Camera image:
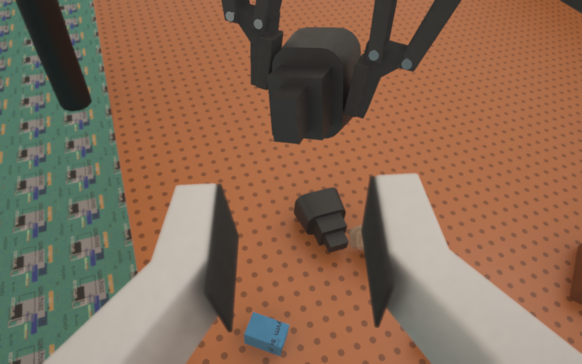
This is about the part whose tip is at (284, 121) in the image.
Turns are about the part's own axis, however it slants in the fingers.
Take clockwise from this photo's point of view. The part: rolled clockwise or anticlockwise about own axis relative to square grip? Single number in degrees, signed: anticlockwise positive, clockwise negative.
13
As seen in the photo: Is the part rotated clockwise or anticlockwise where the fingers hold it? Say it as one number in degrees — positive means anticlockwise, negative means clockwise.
13
